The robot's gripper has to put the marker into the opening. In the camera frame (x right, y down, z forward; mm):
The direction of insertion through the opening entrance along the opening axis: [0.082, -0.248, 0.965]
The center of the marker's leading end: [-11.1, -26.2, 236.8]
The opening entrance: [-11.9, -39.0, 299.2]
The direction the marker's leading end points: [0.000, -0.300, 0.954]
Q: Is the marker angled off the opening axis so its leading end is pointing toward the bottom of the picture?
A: no

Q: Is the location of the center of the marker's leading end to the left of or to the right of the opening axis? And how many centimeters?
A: right, 0.61 cm

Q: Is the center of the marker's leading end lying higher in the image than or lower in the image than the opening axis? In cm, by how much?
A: higher, 0.31 cm

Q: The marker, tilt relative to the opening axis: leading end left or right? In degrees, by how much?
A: left, 5°
